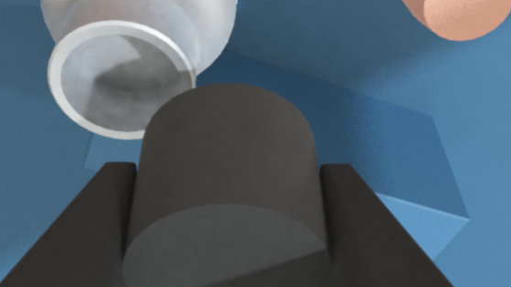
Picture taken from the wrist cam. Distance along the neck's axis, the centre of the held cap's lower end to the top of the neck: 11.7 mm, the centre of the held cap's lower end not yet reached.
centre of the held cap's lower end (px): (228, 151)
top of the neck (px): (121, 86)
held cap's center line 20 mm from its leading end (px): (228, 226)
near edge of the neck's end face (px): (124, 25)
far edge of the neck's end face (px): (119, 138)
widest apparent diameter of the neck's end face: 144 px
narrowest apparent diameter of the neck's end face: 112 px
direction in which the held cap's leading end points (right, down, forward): [-0.01, -0.64, 0.76]
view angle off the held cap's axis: 42 deg
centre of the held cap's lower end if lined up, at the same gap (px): (113, 121)
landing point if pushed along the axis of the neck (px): (229, 115)
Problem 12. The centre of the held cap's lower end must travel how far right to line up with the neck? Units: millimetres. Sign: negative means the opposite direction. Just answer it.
-23.0
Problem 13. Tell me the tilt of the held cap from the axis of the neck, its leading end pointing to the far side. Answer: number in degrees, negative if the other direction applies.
0
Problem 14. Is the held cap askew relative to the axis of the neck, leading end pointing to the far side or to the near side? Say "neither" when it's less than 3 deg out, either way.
neither
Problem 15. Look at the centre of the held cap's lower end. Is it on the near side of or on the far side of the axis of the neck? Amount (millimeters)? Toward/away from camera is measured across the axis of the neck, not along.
4.5 mm to the far side
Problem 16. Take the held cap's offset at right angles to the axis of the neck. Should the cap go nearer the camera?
Yes
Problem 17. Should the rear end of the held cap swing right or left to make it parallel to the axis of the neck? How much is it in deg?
0 deg
